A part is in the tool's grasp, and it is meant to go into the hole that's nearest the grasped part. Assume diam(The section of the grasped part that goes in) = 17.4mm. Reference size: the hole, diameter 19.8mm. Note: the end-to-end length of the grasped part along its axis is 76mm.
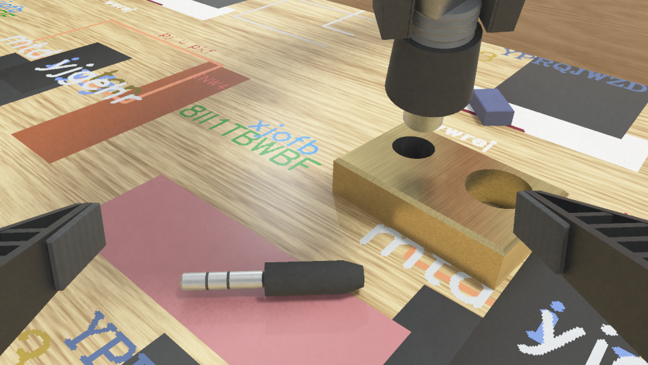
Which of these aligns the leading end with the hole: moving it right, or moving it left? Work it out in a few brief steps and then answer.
Leading end at (422, 119), hole at (413, 147)
Gap along the axis ≈ 17.1 mm
Pushed straight in, it lands at (417, 152)
Its miss has a component of 4.8 px right
Scale that way ≈ 2.21 px/mm
Offset = 4.8 / 2.21 = 2.2 mm
So: left
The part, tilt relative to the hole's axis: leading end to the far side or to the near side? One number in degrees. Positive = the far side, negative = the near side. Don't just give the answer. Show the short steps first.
If it were straight, the part would be seen about 62° from end-on
It's seen about 48° from end-on
Its rear end leans 62 - 48 = 14° to the near side, so its leading end points to the far side
So: 14
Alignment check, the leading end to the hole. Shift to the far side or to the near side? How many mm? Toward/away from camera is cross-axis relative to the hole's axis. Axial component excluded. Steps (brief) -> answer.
Leading end at (422, 119), hole at (413, 147)
Gap along the axis ≈ 17.1 mm
Pushed straight in, it lands at (417, 152)
Its miss has a component of 4.8 px to the near side
Scale that way ≈ 1.14 px/mm
Offset = 4.8 / 1.14 = 4.2 mm
So: 4.2 mm to the far side
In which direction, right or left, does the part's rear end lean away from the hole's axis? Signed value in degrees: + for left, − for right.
-1
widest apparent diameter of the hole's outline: 43 px
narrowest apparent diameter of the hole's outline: 22 px
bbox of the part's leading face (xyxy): [403, 106, 441, 132]
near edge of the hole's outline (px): (411, 158)
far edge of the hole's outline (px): (415, 136)
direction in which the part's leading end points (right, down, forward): [0.01, 0.64, 0.77]
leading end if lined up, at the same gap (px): (418, 114)
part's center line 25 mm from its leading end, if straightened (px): (430, 64)
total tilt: 15°
